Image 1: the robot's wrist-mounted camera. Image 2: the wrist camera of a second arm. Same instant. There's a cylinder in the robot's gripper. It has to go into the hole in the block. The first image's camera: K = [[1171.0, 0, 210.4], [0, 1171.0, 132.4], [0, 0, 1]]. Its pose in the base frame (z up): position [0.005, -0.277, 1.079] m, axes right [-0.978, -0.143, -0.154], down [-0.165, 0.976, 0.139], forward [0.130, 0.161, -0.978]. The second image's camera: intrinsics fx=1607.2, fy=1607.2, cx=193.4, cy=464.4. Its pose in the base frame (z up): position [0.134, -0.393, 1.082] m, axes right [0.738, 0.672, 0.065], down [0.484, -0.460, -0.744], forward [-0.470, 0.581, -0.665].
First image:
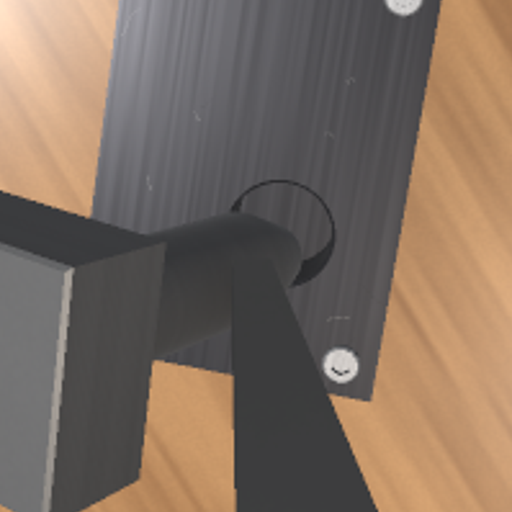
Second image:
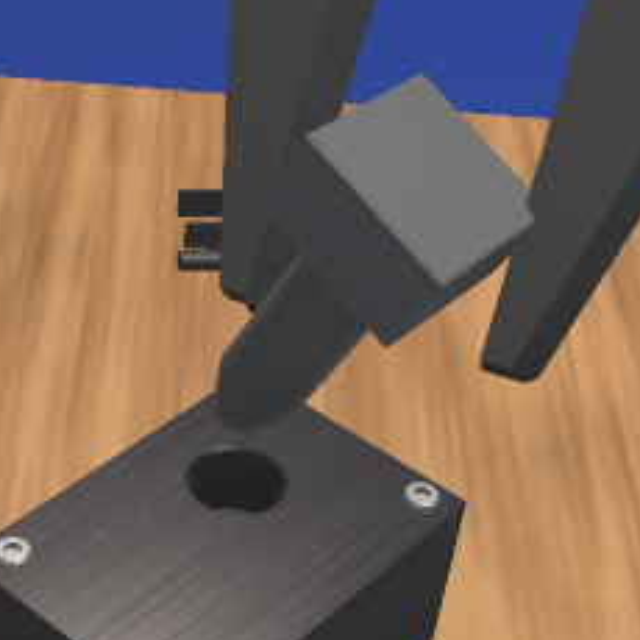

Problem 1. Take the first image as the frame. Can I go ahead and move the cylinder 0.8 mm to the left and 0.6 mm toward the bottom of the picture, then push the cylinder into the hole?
No. Swing the cylinder's rear end 25 degrees to the right, pivoting on its tip. Then make that move, and push it straight in.
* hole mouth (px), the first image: [280, 234]
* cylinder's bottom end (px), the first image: [275, 254]
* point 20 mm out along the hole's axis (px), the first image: [266, 266]
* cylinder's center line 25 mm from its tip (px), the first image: [169, 289]
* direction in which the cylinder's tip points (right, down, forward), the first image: [0.56, -0.09, 0.82]
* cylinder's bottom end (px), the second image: [238, 408]
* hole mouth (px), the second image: [236, 480]
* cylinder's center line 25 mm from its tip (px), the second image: [309, 322]
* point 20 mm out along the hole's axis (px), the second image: [247, 386]
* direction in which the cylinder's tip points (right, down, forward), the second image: [-0.40, 0.48, 0.78]
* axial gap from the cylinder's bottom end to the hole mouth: 15.4 mm
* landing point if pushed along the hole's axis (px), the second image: [230, 480]
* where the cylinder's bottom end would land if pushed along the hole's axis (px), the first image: [285, 230]
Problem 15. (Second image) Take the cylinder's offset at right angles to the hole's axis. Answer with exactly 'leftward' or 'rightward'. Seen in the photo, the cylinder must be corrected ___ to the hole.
rightward
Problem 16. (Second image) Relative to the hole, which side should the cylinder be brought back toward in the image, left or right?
Right
